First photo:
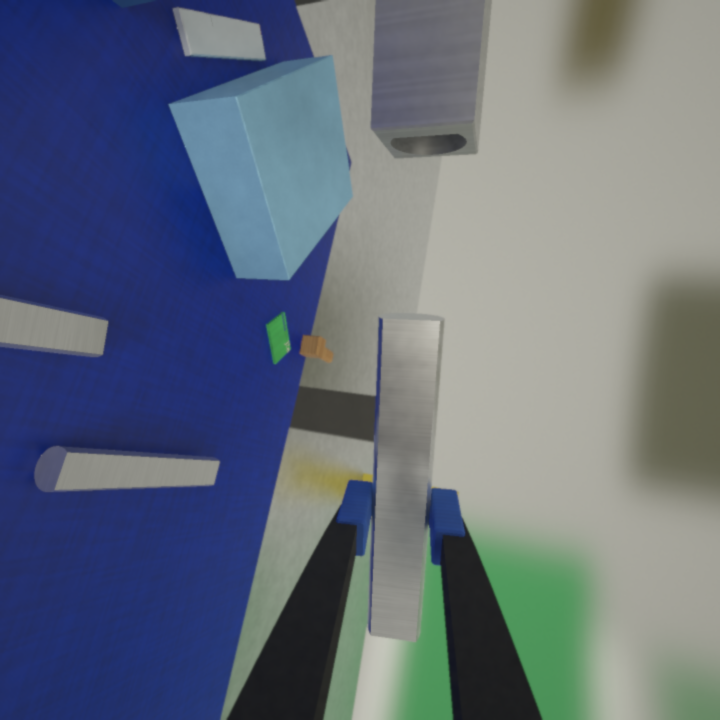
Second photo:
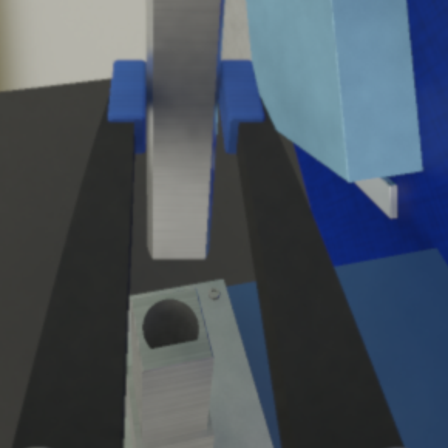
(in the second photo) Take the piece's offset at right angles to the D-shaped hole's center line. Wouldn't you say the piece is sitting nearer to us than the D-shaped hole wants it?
No
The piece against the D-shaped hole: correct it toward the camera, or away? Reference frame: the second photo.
toward the camera
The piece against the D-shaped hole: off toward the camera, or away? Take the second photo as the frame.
away
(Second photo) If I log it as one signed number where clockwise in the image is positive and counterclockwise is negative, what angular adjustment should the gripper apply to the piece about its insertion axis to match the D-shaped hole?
-11°
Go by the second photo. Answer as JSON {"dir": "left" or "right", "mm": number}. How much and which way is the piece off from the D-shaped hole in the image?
{"dir": "right", "mm": 1.1}
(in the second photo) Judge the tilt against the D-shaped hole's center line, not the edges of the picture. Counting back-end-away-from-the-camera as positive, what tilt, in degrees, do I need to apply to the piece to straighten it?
-2 degrees
